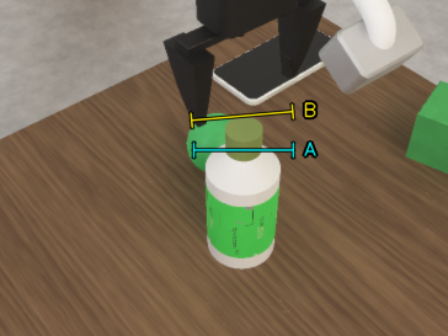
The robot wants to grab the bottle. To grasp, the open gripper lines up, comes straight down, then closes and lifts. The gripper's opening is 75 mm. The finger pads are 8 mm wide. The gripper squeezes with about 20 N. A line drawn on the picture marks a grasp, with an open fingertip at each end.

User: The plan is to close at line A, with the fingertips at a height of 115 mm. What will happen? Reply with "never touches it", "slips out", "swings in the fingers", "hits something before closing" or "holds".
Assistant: holds
